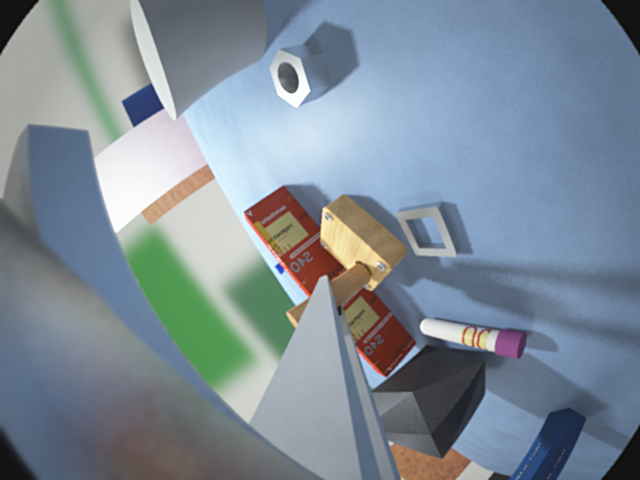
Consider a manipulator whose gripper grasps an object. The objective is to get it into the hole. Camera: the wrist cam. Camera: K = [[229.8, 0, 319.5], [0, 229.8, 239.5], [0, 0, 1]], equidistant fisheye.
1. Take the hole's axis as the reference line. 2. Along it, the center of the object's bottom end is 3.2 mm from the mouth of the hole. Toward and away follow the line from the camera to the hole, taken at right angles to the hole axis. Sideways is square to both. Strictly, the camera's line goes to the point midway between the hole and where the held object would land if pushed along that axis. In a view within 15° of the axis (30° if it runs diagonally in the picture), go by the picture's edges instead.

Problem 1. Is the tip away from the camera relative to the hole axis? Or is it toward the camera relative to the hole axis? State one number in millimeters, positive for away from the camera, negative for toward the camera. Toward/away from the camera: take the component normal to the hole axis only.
-1.4
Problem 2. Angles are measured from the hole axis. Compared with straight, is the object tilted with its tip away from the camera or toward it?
It's tilted with its tip away from the camera.
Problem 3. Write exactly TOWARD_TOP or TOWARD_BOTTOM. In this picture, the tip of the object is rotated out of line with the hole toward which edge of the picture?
TOWARD_BOTTOM
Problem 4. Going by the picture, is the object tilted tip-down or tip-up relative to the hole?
tip-down
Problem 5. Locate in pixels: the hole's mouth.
[363, 269]
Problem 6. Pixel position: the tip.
[362, 273]
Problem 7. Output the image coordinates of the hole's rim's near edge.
[367, 266]
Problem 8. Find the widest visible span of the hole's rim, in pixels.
24 px
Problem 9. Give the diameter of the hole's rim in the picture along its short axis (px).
10 px
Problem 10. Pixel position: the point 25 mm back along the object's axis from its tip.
[332, 296]
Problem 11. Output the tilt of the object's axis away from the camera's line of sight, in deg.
60 deg
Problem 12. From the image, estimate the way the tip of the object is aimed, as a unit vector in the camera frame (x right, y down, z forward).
[0.77, -0.46, 0.45]
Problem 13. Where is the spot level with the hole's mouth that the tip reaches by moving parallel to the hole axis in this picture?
[365, 270]
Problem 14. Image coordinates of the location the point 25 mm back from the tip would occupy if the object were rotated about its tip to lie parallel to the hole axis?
[333, 300]
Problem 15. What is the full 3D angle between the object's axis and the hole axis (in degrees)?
10 deg
